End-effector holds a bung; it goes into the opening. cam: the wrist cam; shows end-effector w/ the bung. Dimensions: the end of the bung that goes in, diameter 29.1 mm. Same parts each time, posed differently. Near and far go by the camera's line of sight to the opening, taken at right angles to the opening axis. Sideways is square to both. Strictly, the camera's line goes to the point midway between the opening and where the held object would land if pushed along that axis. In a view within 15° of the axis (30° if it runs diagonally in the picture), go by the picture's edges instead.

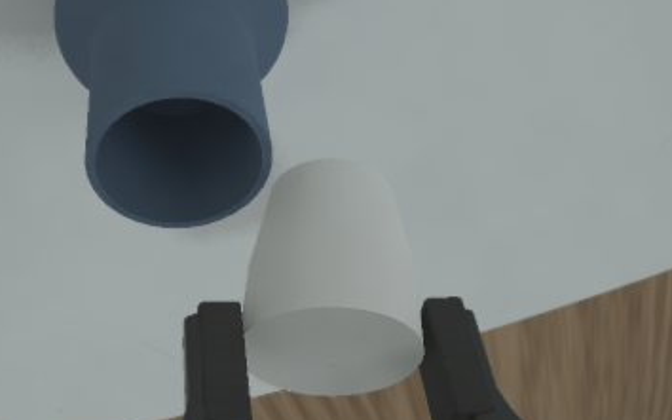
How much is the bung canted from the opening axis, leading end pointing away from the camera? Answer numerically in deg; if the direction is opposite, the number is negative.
-7
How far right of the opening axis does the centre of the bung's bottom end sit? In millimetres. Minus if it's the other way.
27
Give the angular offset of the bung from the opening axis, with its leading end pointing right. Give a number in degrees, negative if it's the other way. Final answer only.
9
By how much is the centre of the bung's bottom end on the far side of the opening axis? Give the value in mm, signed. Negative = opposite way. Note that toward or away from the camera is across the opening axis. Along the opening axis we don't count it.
12
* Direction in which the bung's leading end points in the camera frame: [0.13, -0.78, 0.61]

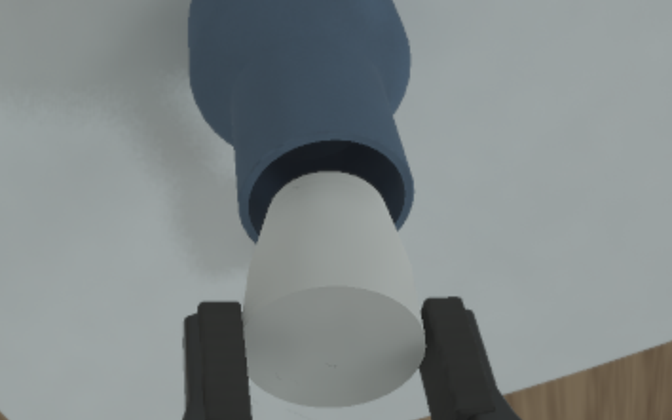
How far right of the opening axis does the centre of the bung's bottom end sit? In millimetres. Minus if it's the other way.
-1
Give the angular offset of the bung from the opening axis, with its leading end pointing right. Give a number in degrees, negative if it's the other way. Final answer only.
5
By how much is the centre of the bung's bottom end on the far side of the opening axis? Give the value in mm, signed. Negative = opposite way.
2
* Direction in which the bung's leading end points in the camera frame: [0.13, -0.64, 0.76]

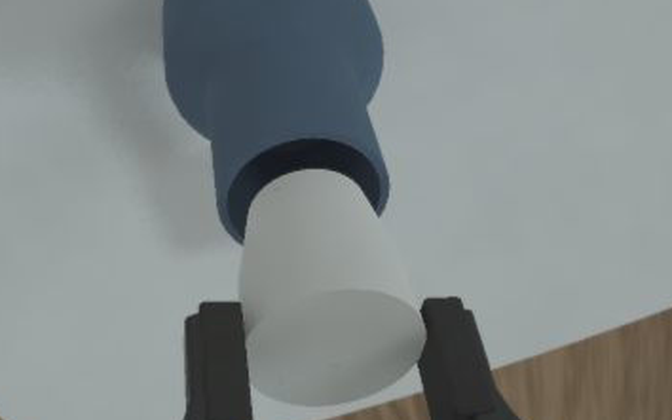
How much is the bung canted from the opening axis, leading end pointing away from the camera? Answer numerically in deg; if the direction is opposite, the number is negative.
0
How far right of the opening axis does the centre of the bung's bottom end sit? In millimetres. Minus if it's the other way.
0
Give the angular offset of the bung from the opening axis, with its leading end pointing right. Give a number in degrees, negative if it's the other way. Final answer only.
0
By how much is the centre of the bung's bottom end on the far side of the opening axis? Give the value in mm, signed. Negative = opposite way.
0
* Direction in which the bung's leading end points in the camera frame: [0.00, -0.67, 0.75]

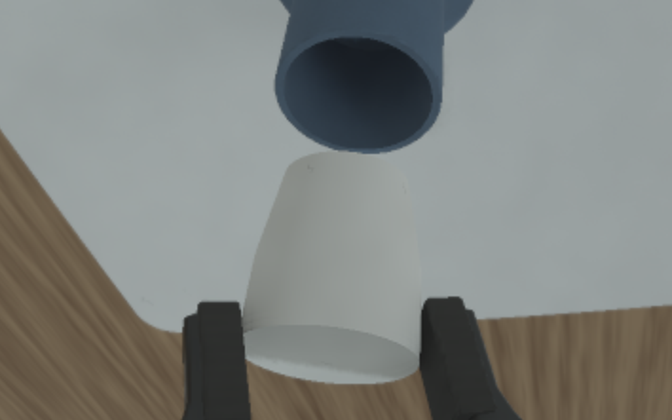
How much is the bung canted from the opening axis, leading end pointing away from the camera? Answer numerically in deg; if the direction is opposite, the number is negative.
-13
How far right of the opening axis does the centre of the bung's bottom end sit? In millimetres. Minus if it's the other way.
0
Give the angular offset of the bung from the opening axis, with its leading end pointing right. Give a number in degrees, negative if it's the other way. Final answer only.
-3
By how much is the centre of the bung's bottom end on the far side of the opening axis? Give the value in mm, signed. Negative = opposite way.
0
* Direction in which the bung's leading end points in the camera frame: [0.19, -0.88, 0.43]

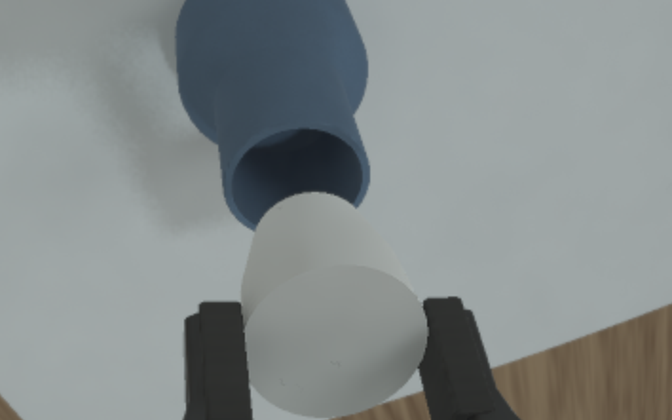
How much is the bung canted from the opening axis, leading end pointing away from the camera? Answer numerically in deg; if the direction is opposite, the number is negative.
12
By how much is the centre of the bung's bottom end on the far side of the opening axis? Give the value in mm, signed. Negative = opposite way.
-9
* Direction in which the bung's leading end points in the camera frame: [0.04, -0.45, 0.89]

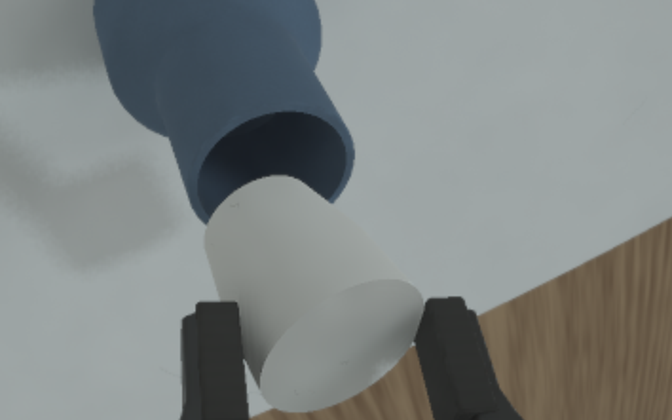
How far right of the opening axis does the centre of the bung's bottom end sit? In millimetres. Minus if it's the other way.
-6
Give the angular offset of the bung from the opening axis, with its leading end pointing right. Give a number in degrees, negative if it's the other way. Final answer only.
-10
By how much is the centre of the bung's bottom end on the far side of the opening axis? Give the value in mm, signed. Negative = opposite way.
2
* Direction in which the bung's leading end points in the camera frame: [-0.34, -0.60, 0.73]

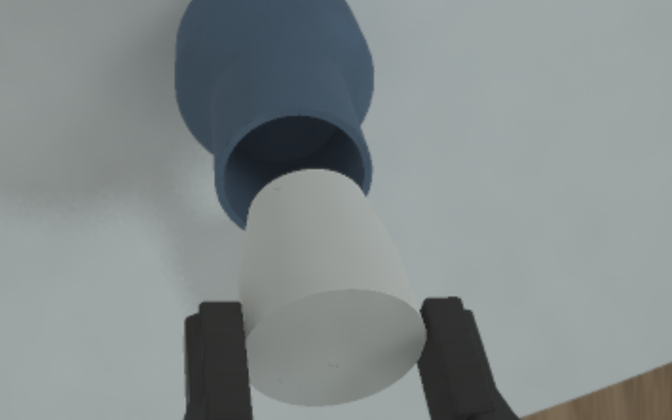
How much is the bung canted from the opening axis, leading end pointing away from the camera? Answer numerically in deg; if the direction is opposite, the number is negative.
-10
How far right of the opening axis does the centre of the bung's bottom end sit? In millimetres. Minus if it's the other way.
1
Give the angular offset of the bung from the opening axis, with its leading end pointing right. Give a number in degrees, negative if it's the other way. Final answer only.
0
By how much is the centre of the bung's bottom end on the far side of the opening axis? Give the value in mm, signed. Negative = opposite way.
-4
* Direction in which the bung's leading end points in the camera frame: [0.00, -0.67, 0.75]

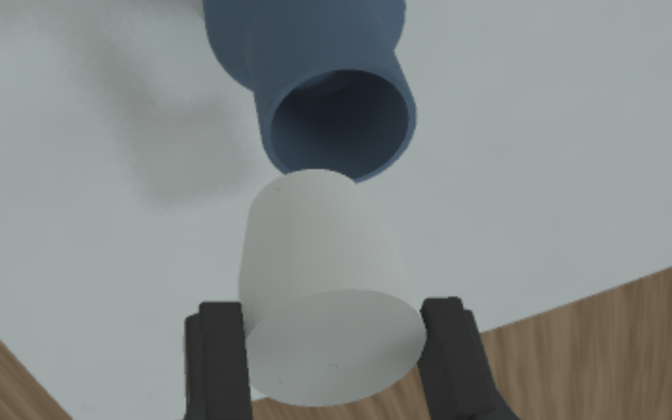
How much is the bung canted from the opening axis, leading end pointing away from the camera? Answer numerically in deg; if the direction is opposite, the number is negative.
0
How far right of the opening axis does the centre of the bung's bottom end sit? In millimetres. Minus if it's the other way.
-10
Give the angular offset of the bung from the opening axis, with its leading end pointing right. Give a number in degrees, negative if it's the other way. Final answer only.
0
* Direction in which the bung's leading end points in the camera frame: [0.00, -0.67, 0.75]
